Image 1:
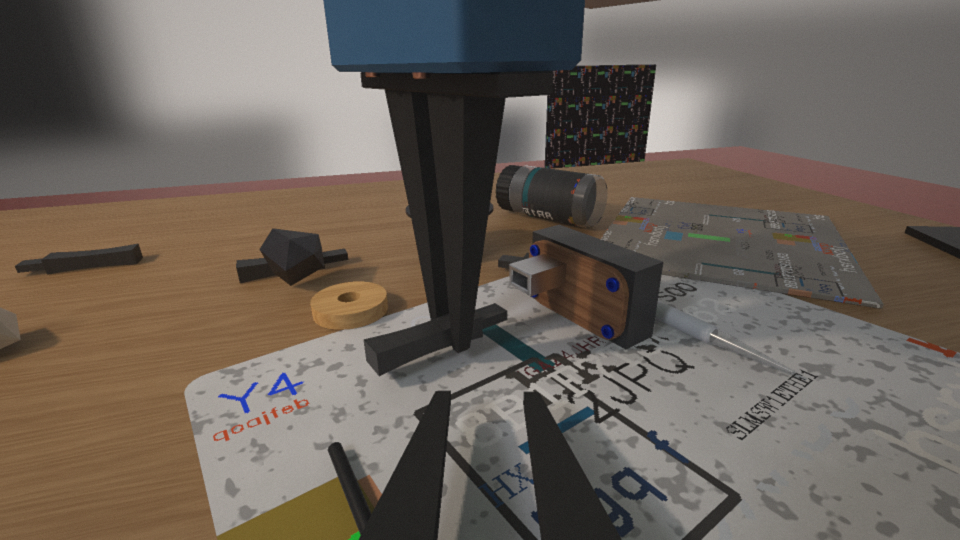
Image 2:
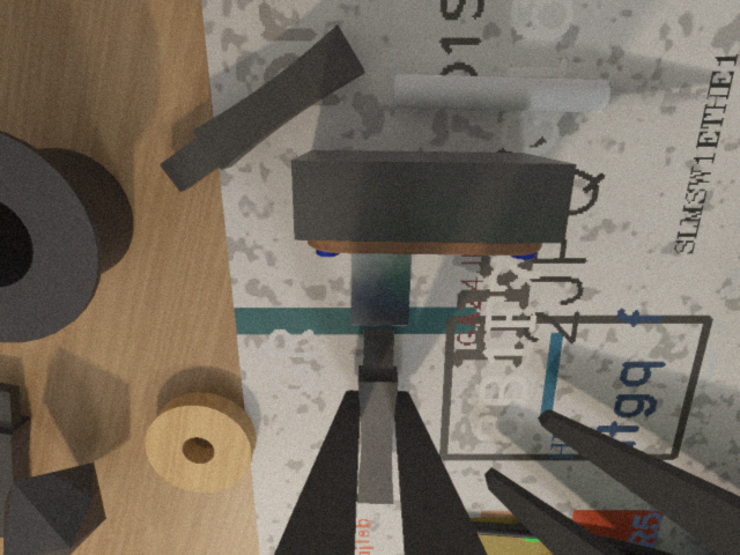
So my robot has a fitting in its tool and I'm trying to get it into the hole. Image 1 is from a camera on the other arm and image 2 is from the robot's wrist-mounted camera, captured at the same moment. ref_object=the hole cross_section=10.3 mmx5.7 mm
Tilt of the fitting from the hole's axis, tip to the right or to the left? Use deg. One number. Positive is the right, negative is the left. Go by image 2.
0.0
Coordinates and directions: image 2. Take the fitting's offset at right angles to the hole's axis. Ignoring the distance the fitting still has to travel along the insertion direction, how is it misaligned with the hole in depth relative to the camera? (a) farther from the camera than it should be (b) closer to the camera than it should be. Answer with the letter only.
a
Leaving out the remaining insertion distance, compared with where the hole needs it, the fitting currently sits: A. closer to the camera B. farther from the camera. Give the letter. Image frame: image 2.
B
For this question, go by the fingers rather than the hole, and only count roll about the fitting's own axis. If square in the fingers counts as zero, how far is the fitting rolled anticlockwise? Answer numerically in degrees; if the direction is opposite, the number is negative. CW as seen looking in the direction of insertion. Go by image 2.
0.0
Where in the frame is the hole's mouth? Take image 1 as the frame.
x=519, y=280
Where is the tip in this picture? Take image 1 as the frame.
x=501, y=311
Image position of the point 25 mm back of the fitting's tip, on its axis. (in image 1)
x=452, y=328
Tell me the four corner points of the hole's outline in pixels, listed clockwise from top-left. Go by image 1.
x=511, y=270, x=527, y=278, x=526, y=290, x=511, y=282
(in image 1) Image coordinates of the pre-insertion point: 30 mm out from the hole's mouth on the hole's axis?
x=461, y=298
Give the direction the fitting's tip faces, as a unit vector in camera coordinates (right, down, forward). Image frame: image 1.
[0.82, -0.24, 0.52]
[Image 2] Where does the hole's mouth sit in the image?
x=379, y=318
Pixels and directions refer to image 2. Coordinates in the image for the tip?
x=378, y=331
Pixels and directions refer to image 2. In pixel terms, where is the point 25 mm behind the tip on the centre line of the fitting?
x=377, y=403
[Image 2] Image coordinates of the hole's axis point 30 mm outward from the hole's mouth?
x=377, y=414
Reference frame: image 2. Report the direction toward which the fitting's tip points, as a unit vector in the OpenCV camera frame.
[0.01, -0.95, -0.32]
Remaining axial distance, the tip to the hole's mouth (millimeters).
10 mm
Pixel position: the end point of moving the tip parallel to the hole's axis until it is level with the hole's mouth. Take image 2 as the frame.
x=379, y=301
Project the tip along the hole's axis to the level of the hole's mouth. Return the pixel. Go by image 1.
x=519, y=305
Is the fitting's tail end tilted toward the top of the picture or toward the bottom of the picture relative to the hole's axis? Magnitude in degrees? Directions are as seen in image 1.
0.0°
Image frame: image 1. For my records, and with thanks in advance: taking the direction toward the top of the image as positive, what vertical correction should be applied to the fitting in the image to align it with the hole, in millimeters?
+10 mm
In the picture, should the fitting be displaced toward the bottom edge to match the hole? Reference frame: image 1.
No
